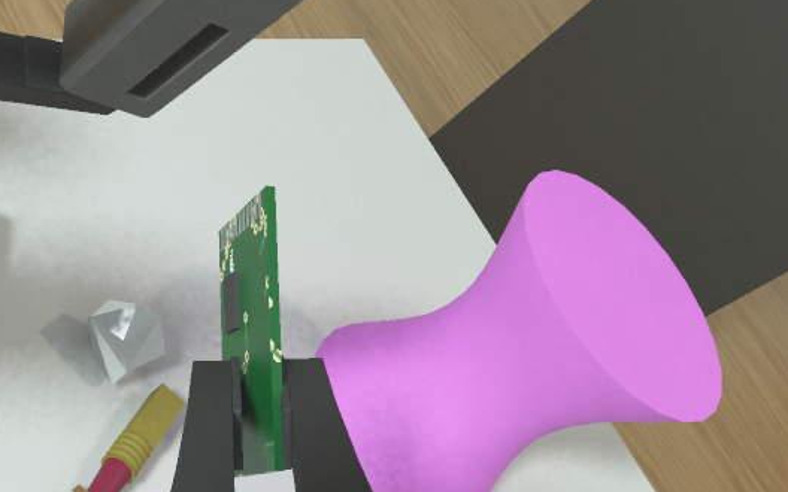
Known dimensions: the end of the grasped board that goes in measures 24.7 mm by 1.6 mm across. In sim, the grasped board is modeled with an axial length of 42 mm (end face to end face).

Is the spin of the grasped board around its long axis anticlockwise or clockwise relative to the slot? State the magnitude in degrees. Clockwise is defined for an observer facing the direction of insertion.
Anticlockwise, 17.5 deg
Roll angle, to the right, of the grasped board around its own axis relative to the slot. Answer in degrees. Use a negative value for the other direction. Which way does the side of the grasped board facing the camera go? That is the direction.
-17.5
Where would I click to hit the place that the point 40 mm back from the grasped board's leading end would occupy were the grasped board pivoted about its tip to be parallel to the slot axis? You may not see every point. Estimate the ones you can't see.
(238, 458)
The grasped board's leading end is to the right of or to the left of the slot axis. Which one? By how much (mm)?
Right, 12 mm
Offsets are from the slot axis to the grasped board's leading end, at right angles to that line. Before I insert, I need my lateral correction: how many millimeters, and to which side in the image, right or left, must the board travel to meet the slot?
12 mm, left
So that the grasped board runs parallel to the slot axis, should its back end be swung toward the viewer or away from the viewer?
Toward
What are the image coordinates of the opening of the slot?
(175, 65)
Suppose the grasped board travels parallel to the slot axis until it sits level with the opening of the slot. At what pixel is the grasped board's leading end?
(248, 77)
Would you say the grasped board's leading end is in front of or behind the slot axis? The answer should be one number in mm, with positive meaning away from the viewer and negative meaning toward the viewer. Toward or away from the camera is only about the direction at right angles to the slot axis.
3
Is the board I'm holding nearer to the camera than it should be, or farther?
It's farther than it should be.
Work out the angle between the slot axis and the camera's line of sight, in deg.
58.9 deg
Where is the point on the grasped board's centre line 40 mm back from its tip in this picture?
(252, 461)
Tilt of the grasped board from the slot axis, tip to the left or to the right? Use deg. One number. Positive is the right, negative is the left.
-3.3
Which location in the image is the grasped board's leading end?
(245, 209)
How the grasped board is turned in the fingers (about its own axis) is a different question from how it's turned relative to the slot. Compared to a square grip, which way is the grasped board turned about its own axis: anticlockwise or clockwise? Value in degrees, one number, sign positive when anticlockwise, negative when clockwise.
-17.0
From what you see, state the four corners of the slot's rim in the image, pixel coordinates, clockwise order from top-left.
(127, 94), (211, 24), (230, 32), (144, 100)
